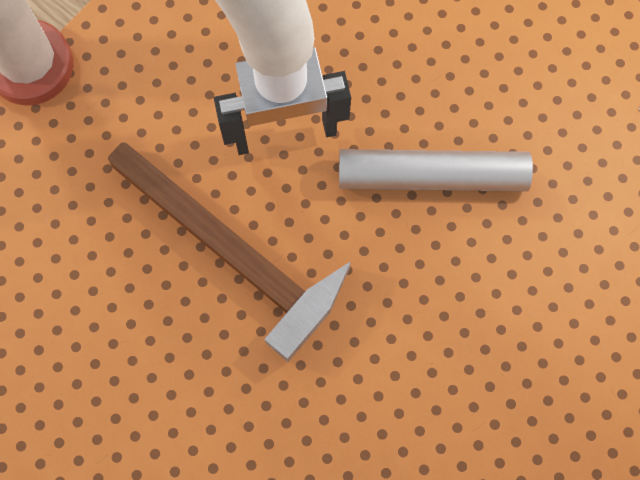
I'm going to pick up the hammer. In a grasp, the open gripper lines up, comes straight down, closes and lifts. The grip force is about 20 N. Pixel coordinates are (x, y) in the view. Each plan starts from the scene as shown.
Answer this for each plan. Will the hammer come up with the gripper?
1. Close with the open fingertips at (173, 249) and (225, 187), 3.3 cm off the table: No.
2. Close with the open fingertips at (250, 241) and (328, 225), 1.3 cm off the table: No.
